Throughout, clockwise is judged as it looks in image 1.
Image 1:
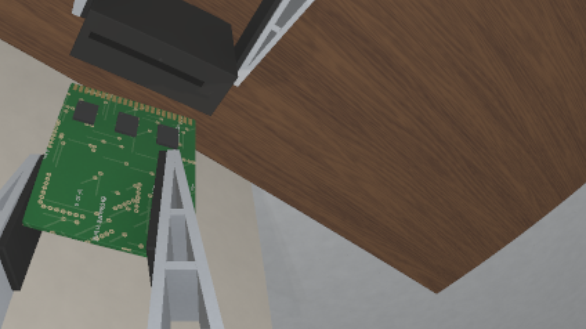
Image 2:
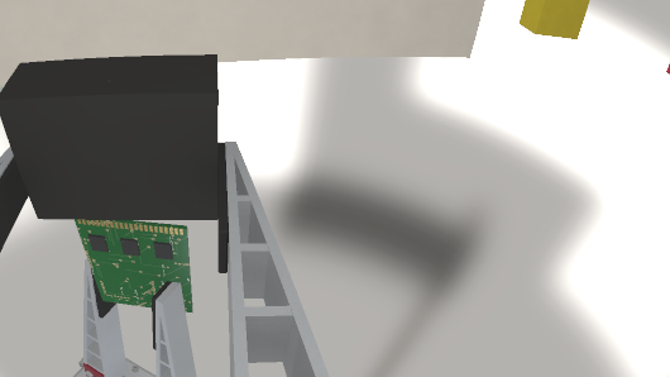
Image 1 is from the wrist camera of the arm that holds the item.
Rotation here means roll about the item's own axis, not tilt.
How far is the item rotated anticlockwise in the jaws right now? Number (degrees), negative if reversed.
-23
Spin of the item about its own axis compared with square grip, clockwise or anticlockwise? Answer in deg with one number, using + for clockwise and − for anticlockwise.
23
